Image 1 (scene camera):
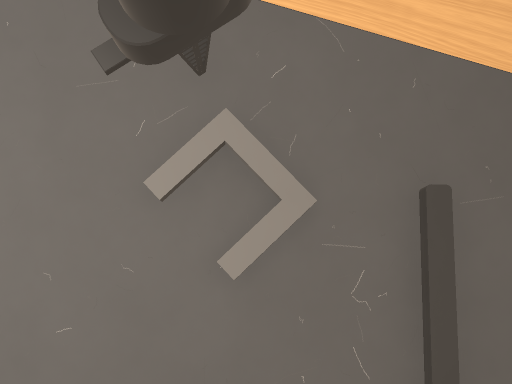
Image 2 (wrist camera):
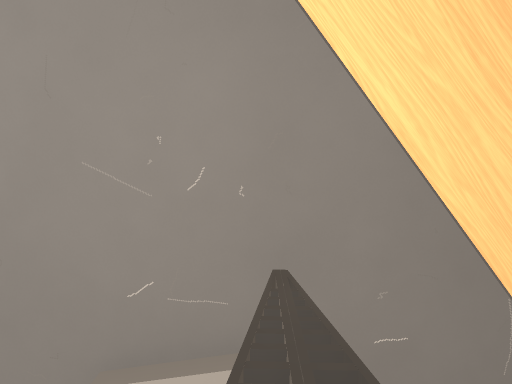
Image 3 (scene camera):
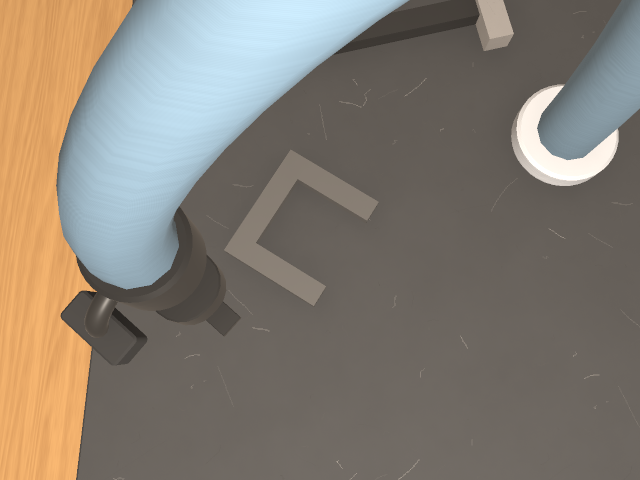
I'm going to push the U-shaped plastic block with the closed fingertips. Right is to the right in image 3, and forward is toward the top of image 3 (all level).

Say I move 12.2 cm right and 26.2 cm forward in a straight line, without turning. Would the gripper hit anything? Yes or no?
Yes
